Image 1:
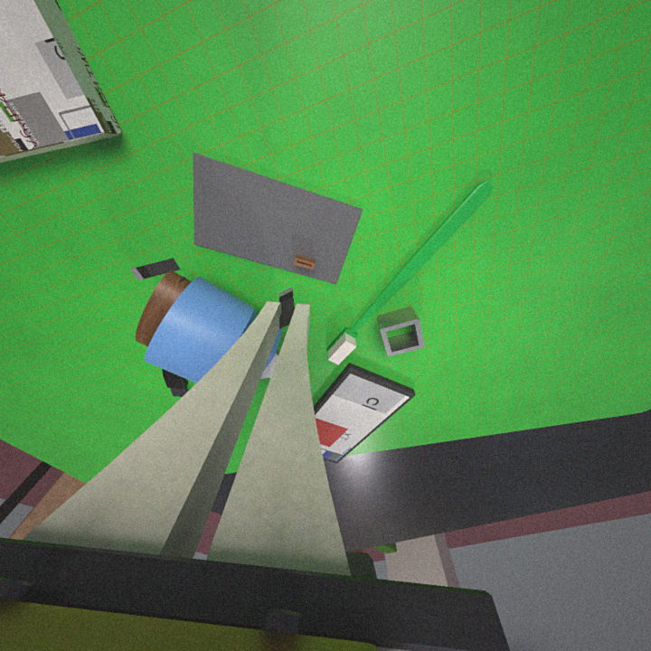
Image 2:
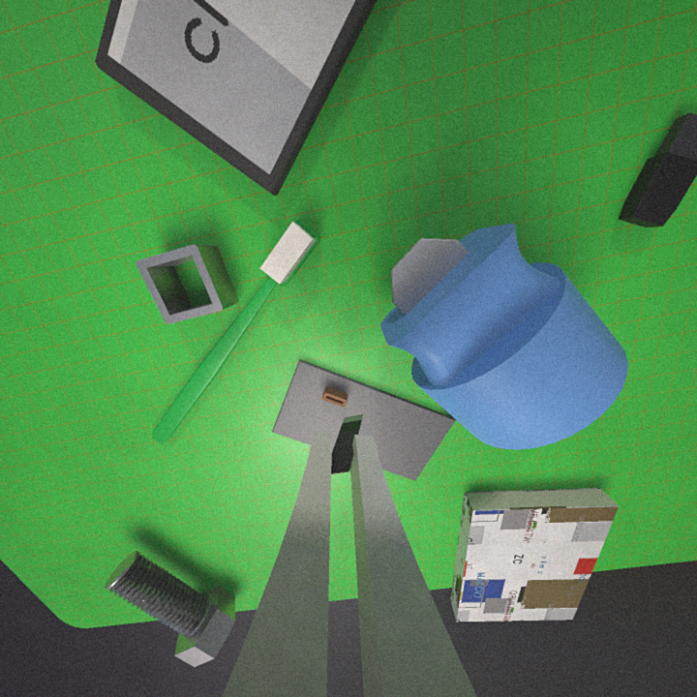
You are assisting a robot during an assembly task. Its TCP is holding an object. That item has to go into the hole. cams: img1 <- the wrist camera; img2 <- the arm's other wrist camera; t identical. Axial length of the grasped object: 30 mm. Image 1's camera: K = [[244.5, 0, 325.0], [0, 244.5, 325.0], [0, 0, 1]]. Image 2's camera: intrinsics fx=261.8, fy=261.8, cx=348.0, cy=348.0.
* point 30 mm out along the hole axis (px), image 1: (298, 287)
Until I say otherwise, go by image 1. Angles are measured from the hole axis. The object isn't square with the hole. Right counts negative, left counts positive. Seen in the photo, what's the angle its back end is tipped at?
-9.9°
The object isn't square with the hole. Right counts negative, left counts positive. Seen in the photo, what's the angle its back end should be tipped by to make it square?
9.9°
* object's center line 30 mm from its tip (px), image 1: (287, 324)
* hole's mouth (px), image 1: (304, 263)
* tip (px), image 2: (353, 416)
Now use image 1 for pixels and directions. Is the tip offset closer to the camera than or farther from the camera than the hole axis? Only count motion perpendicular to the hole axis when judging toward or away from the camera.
farther
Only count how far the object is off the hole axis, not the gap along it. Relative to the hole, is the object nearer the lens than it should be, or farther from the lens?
Farther
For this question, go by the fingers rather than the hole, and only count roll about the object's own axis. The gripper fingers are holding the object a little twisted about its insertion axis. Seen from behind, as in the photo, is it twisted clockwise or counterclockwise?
Counterclockwise
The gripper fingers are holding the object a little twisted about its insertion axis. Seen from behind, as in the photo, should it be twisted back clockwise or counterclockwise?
Clockwise
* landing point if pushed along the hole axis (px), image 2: (353, 390)
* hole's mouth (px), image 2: (334, 400)
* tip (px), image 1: (285, 290)
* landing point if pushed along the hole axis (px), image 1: (290, 274)
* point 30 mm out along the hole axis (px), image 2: (329, 443)
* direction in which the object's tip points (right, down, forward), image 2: [0.18, -0.29, 0.94]
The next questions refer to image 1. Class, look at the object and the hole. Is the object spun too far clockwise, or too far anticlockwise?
anticlockwise
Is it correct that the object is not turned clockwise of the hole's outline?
Yes
